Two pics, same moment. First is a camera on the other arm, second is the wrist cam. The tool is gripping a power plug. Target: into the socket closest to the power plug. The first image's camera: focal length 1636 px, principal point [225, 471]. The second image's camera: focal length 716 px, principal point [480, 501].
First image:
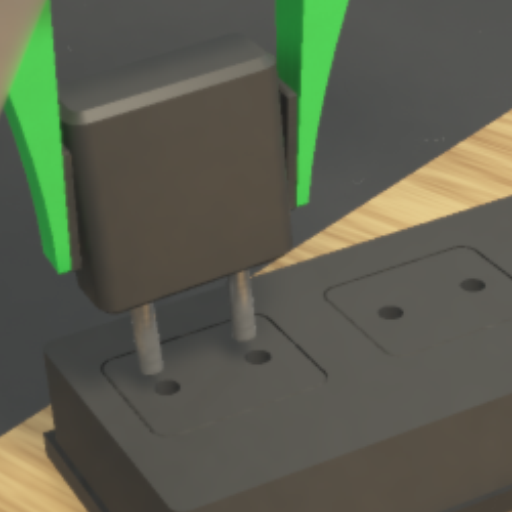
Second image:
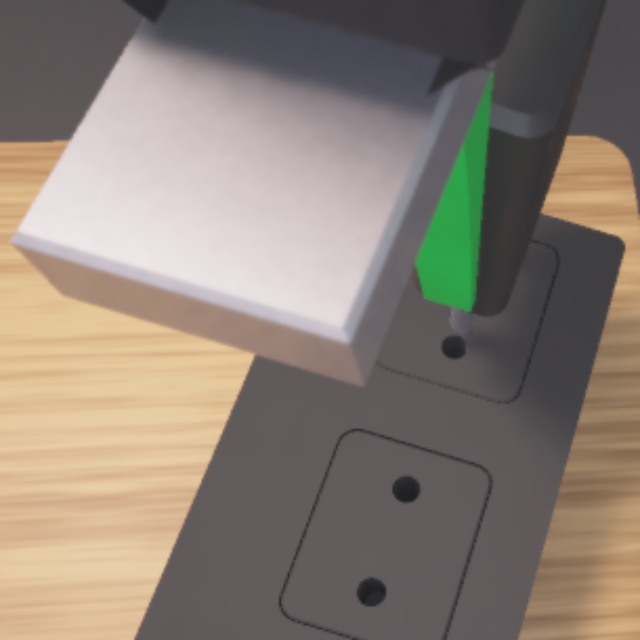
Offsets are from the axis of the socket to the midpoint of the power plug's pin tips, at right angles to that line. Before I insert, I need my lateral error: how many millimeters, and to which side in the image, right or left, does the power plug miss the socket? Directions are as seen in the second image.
1.2 mm, right

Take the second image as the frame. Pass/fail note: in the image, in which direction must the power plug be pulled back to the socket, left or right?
Left

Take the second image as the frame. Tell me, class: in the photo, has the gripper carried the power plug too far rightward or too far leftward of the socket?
It has carried it too far rightward.

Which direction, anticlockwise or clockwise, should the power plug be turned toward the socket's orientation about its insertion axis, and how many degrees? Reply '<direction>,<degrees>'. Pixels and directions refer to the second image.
anticlockwise,2

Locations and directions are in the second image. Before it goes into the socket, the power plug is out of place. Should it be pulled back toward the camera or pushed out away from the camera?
Pulled back

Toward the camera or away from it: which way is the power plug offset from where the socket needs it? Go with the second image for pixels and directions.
Away

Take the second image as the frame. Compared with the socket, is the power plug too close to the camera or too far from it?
Too far

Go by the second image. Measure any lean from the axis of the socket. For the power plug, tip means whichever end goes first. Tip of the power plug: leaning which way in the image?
Left

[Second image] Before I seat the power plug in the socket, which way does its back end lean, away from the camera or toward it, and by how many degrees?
Away from the camera, by 2 degrees.

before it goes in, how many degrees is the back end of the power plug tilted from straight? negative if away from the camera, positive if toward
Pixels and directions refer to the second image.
-2°

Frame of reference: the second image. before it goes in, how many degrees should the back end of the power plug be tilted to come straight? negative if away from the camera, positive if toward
+2°
